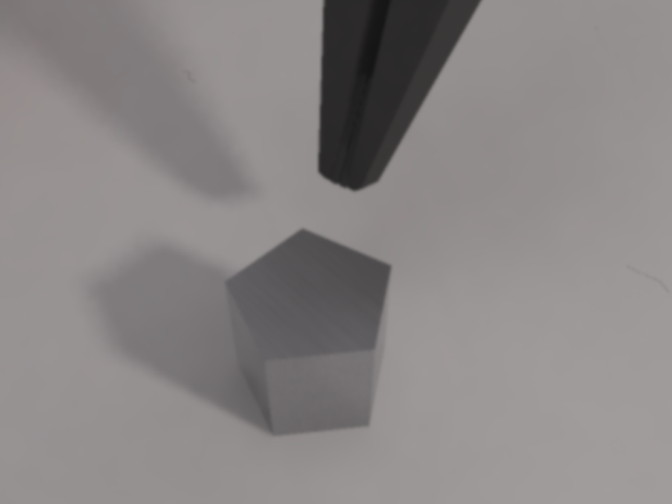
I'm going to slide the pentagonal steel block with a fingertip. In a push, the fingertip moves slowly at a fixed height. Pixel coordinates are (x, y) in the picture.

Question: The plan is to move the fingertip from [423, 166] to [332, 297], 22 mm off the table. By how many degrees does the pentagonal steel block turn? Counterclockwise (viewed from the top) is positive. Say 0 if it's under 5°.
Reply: 0
